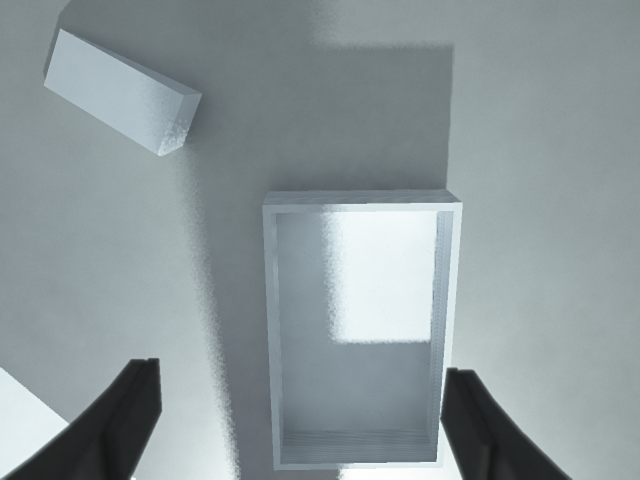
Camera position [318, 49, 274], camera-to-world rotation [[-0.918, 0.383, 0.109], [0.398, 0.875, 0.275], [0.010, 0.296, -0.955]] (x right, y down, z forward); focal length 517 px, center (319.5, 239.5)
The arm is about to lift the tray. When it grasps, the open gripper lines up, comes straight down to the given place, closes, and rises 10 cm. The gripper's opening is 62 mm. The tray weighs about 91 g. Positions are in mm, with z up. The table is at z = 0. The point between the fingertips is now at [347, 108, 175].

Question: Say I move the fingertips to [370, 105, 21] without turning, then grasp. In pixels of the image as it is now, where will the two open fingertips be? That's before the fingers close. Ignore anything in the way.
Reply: [203, 226] and [326, 230]

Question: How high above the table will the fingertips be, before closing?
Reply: 21 mm

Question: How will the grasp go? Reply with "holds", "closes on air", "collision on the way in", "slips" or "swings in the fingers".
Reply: holds

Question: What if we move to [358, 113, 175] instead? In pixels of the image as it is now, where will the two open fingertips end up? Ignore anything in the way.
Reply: [125, 420] and [400, 428]

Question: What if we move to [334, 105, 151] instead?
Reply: [222, 306] and [460, 314]

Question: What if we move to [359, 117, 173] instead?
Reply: [134, 432] and [403, 440]

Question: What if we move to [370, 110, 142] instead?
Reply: [123, 354] and [341, 361]

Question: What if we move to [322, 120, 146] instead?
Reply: [291, 328] and [516, 336]
